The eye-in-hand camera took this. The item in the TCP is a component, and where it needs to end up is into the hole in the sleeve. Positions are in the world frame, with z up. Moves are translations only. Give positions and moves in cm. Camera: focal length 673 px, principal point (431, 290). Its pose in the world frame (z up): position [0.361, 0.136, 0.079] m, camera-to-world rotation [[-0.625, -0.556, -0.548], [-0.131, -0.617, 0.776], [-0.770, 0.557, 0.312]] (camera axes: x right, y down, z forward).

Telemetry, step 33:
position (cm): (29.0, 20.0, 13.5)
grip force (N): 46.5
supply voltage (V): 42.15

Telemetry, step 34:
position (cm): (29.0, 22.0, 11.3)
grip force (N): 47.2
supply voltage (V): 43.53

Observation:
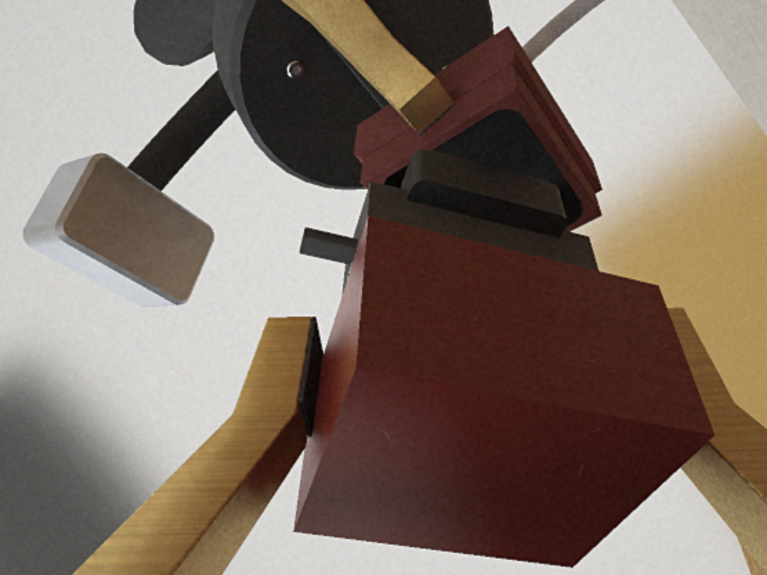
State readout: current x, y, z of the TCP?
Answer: (29.0, 22.0, 11.3)
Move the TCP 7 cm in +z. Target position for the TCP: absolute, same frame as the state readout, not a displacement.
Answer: (29.0, 22.0, 18.3)
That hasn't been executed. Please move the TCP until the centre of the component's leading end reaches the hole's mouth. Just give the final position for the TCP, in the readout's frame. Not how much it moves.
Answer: (28.5, 22.9, 10.9)
